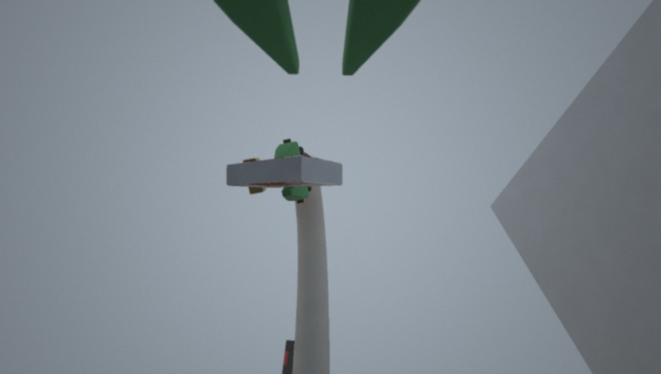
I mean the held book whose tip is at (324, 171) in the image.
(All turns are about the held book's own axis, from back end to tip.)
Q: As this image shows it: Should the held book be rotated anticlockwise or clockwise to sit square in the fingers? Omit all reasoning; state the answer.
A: Anticlockwise
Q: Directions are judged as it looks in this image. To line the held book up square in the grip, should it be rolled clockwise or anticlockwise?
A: Anticlockwise
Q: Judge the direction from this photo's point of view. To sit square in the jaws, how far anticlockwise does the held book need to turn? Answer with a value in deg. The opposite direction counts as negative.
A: 14
